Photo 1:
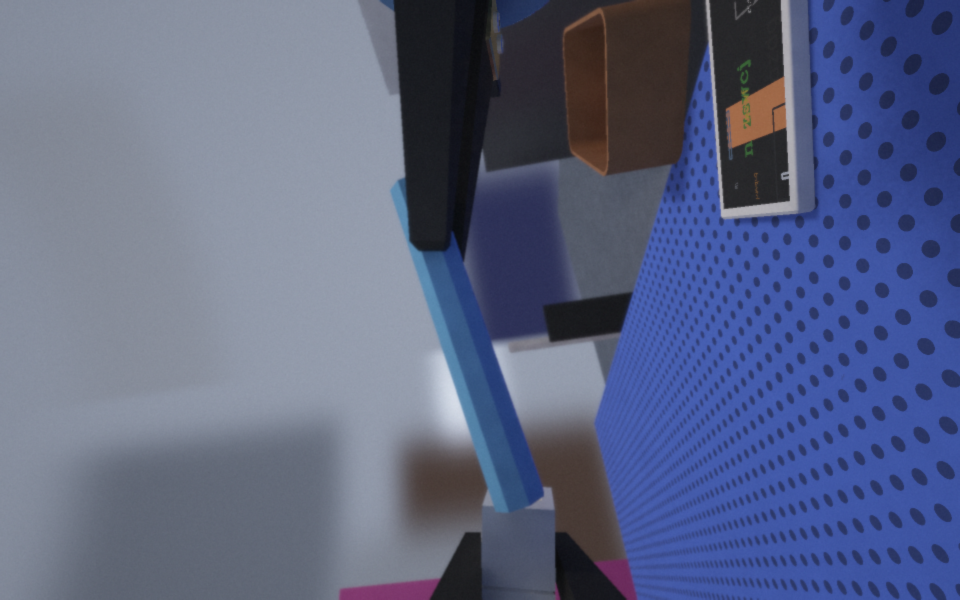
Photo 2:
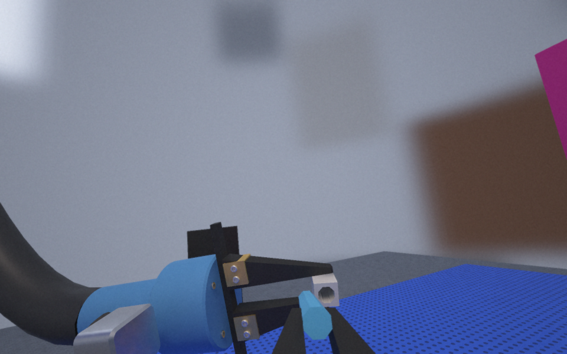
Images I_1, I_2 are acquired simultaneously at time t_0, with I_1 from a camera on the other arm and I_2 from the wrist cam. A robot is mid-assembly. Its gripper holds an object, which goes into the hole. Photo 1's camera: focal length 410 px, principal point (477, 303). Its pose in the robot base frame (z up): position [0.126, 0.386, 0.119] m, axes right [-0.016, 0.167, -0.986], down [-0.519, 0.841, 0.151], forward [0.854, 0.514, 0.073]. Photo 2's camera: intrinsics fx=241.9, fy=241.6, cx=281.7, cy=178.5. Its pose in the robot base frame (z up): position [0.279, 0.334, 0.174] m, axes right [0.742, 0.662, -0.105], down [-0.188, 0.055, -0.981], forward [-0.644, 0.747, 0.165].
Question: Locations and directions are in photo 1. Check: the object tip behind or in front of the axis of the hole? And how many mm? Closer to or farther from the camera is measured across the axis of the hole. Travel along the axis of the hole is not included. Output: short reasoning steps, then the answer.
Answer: Photo 1: tip at (520, 500), hole at (519, 495)
Photo 2: tip at (306, 299), hole at (326, 294)
Let g be the gap along the axis, d the offset away from photo 1's camera, and s the offset to the right in photo 1
s ≈ 0.2 mm
In photo 1 it looks -0.8 mm out along the axis: 0.95 g + 0.3 d = -0.8
In photo 2 it looks -12.9 mm across the axis (right is positive): 0.98 d - 0.22 s = -12.9
Solving: g = 3.3 mm, d = -13.1 mm
=> in front, 13.1 mm

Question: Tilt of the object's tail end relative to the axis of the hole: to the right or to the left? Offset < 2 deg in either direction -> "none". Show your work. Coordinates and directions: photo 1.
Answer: Tip at (520, 500)
50 mm back along its center line: (443, 276)
If it were straight, that would be at (520, 261)
The difference has a component of 77.5 px to the left
At about 4.46 px/mm, that's 77.5 / 4.46 = 17.4 mm
Its tail end leans asin(17.4 / 50) = 20° that way, so its tip points to the right
=> left

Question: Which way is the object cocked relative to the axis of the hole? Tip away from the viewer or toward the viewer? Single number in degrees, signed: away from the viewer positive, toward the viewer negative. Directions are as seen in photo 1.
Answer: -1
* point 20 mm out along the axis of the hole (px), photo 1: (519, 408)
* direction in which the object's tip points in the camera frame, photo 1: [0.33, 0.93, -0.17]
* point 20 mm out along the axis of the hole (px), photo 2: (332, 311)
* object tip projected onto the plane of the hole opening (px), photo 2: (306, 297)
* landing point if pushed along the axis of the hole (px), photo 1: (520, 517)
